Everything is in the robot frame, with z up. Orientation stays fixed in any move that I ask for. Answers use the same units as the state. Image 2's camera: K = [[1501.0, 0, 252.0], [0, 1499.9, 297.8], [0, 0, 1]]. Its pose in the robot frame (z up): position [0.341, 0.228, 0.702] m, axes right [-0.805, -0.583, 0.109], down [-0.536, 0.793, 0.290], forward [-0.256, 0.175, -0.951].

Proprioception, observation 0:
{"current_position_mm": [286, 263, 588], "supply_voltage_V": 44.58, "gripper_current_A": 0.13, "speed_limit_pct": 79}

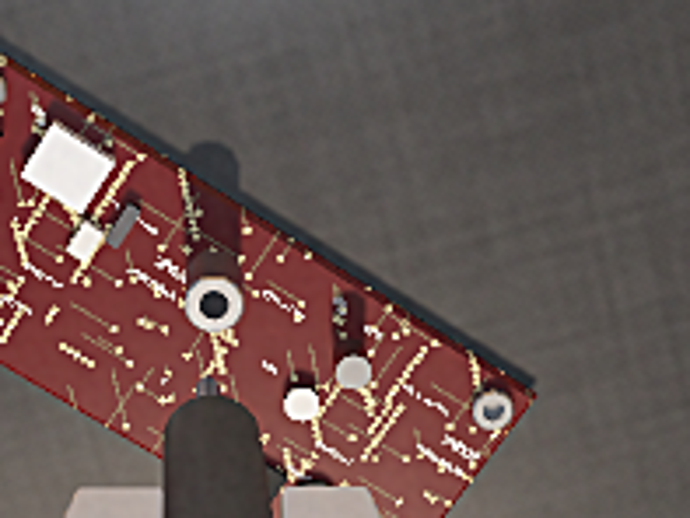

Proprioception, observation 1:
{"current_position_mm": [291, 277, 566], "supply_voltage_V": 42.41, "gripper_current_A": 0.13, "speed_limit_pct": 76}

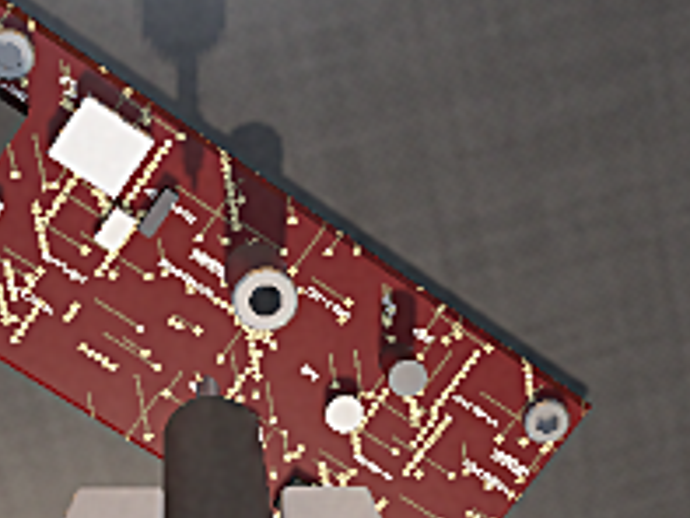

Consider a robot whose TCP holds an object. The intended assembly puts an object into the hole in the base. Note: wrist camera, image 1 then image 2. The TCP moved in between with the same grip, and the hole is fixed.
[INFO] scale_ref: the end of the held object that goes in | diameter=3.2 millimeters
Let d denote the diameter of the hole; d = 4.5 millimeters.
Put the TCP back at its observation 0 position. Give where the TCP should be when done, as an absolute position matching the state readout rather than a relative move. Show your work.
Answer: Now at [291, 277, 566]
Move by [-5, -14, 22]
x: 291 - 5 = 286
y: 277 - 14 = 263
z: 566 + 22 = 588
Final answer: [286, 263, 588]
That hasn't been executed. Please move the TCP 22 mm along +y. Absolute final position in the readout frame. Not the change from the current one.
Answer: [291, 299, 566]
